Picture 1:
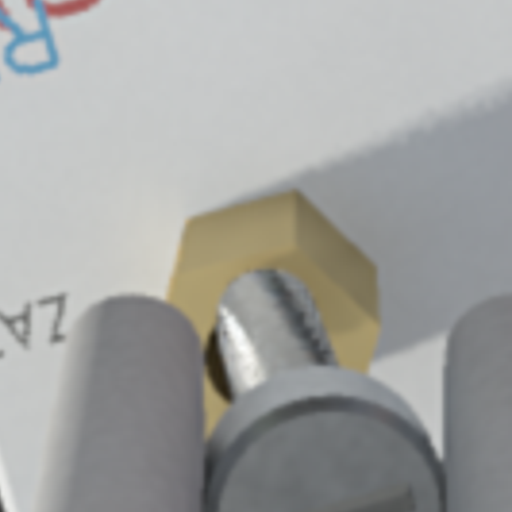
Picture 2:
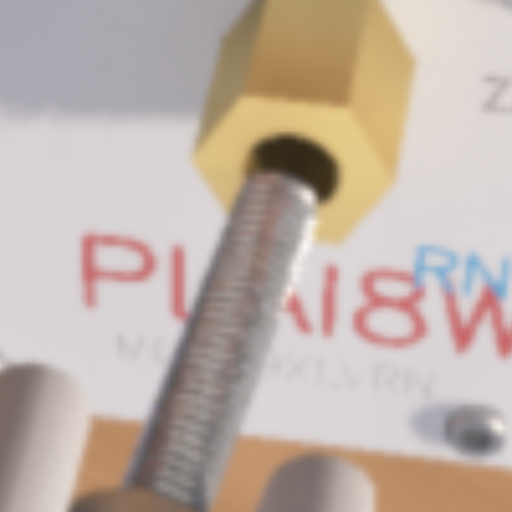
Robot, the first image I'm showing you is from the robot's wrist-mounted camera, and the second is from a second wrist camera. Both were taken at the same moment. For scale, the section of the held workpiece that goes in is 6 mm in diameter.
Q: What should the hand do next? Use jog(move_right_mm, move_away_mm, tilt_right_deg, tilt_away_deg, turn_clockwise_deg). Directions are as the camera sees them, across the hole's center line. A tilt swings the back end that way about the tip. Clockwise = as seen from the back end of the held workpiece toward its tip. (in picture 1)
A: jog(0.1, 2.7, -5, 2, 0)
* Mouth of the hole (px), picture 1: [262, 358]
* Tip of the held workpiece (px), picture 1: [265, 315]
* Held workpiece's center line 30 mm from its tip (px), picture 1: [311, 462]
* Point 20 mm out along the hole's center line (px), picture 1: [254, 467]
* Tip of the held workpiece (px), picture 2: [277, 203]
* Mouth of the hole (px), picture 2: [292, 172]
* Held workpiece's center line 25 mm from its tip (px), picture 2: [181, 455]
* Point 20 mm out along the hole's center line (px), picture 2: [248, 373]
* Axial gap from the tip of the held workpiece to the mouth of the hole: 0.4 mm
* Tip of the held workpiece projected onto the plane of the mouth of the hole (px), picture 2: [278, 199]
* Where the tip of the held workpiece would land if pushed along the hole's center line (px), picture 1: [265, 313]
